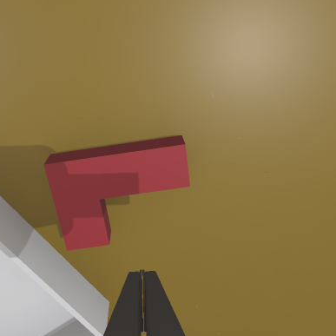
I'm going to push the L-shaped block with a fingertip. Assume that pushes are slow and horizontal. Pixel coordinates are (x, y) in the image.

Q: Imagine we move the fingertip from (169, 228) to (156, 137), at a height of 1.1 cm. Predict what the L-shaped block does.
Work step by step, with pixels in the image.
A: In the image, it goes mostly up.
The center of mass is at (108, 184).
The push's line passes right of the center of mass.
Pushing up, right of the center of mass, turns it counterclockwise.
Answer: It slides, and turns counterclockwise by about 40° (seen from above).
